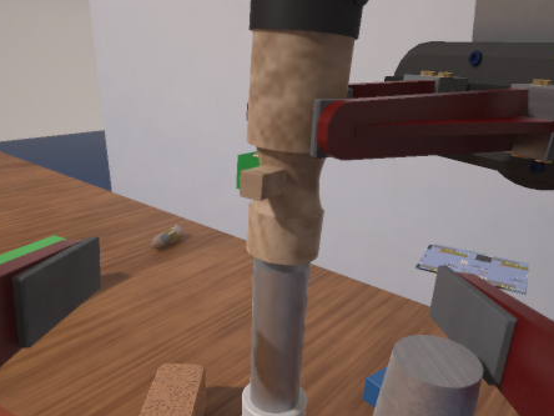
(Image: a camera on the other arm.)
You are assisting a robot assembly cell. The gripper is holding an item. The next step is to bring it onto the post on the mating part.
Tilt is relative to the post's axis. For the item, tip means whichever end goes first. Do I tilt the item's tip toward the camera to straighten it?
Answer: No.
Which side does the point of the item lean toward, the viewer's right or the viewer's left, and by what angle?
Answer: The viewer's left, 2°
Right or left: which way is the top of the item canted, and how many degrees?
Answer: Right, 2 degrees
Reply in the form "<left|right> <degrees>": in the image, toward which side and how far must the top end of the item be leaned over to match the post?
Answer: left 2
